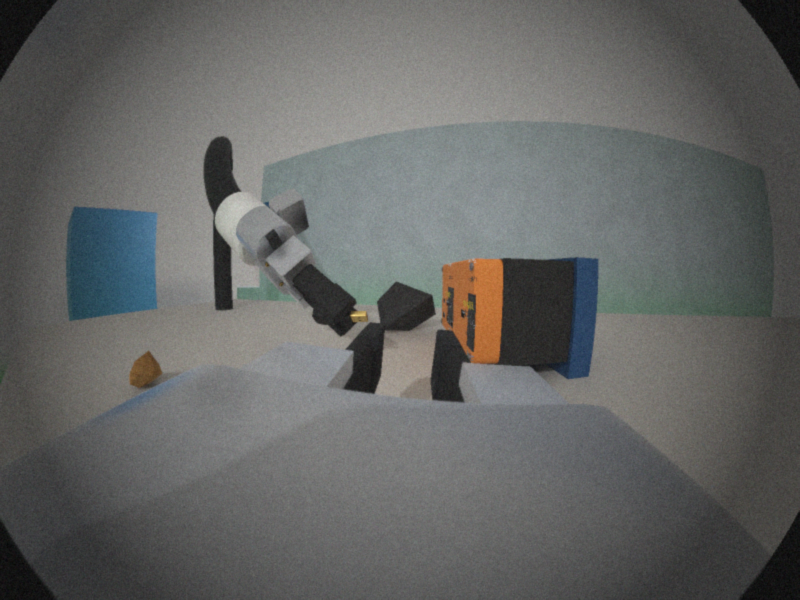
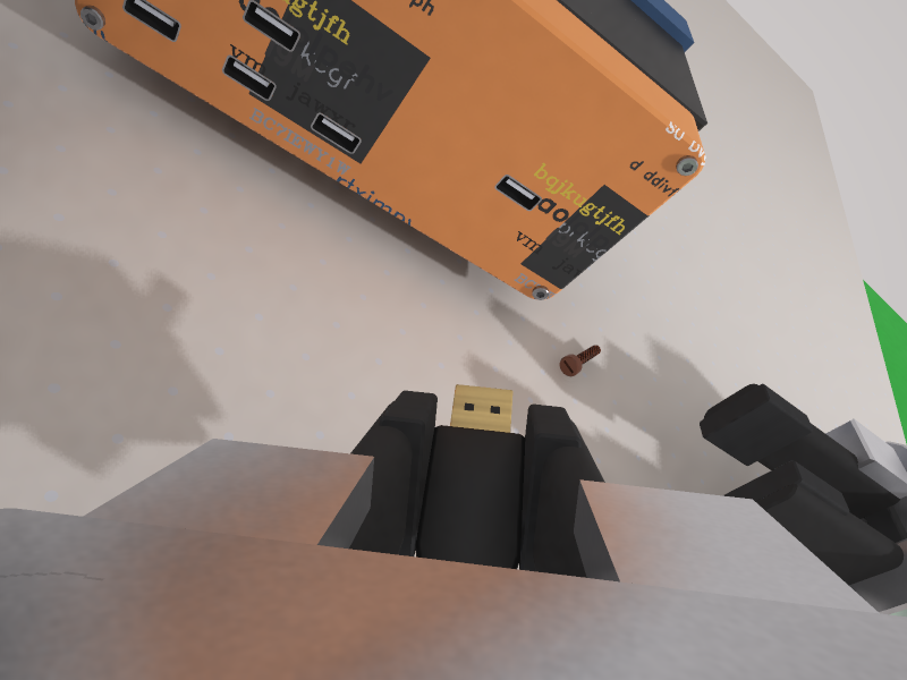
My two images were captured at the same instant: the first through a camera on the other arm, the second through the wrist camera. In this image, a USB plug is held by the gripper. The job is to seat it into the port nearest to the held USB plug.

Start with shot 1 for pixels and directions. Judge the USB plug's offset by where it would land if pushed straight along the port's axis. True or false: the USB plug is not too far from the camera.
False
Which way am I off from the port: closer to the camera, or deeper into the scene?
Deeper into the scene.
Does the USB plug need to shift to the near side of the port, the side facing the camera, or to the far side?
near
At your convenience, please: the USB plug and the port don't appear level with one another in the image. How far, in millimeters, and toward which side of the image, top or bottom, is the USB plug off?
Toward the bottom, 2.2 mm
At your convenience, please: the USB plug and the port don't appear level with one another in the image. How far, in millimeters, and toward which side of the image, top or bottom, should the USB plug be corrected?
Toward the top, 2.2 mm
